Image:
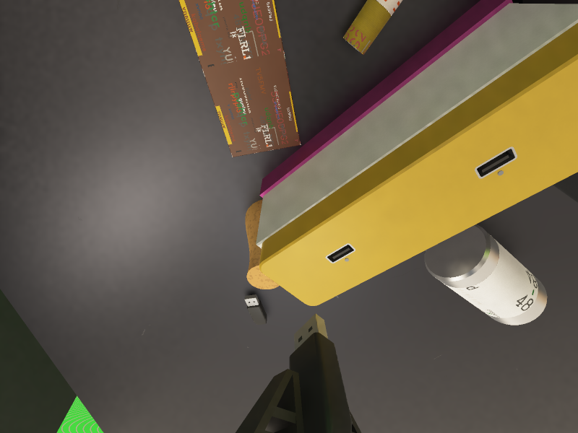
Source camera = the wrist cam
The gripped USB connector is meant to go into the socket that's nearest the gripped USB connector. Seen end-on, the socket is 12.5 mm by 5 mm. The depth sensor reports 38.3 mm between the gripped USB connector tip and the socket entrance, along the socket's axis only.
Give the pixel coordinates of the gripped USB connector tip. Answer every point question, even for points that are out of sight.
(308, 327)

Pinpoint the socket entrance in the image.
(340, 253)

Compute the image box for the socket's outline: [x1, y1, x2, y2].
[326, 244, 354, 262]

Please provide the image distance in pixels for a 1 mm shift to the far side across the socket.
1.5

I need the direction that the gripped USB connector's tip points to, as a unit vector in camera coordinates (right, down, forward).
[-0.02, -0.29, 0.96]

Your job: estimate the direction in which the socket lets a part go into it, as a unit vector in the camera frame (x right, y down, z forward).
[0.00, -0.61, 0.79]

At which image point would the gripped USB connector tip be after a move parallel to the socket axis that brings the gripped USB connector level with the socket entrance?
(305, 253)

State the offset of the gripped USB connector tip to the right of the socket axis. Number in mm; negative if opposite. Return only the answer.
-16

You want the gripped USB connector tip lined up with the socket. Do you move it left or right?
right

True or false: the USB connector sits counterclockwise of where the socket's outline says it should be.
True.

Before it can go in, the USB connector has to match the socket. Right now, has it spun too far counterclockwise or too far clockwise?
counterclockwise

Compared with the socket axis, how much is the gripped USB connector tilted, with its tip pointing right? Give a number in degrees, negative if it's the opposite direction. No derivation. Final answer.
-4

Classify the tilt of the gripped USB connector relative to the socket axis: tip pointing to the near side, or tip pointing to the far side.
far side
